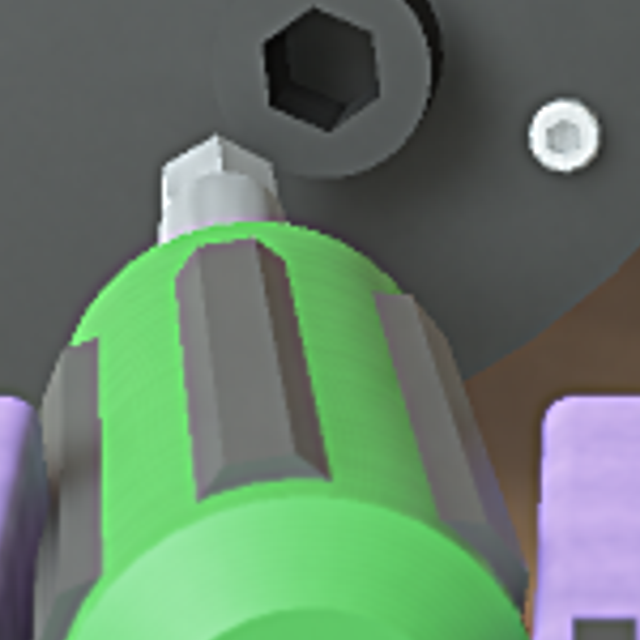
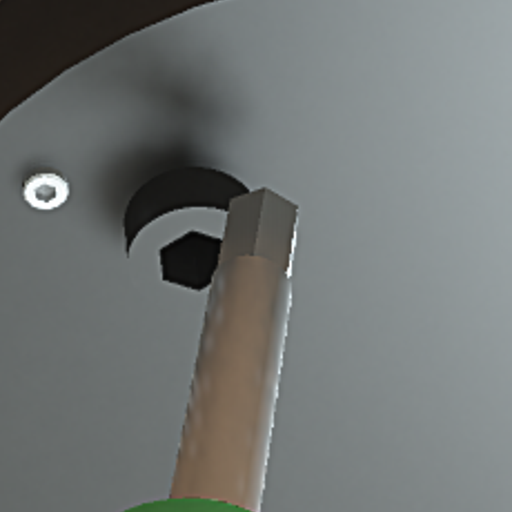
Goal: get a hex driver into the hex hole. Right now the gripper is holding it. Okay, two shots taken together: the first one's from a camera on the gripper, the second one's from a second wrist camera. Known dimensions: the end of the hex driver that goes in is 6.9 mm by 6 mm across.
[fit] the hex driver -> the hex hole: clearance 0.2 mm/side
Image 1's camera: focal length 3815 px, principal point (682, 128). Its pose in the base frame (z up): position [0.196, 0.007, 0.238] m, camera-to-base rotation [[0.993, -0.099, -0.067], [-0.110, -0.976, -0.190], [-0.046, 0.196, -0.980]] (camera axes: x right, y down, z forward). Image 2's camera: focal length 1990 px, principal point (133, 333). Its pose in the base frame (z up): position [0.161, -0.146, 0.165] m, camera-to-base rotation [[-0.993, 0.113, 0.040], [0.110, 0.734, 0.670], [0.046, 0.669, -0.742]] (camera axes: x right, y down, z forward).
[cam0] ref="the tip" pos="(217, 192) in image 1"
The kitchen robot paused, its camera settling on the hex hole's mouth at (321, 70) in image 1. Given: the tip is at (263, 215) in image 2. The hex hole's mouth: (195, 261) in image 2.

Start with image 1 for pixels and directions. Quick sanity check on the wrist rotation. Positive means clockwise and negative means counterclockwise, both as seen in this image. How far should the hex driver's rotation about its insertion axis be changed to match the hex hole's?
-7°
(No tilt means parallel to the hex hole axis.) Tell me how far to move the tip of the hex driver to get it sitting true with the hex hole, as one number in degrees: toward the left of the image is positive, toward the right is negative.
-11°
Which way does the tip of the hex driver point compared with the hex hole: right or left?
Left
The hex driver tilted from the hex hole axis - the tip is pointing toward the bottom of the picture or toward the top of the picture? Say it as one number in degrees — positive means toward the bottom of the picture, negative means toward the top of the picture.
-1
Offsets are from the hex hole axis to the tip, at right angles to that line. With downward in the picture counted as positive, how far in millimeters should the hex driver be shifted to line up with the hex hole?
-6.8 mm
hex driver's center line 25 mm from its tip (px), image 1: (234, 303)
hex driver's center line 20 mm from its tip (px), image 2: (238, 365)
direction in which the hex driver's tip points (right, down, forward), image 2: [0.15, -0.65, 0.74]
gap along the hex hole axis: 2.1 mm
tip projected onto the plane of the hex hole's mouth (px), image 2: (261, 200)
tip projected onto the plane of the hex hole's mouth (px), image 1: (223, 185)
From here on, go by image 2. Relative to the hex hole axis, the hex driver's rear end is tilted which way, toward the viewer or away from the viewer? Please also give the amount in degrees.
2 degrees toward
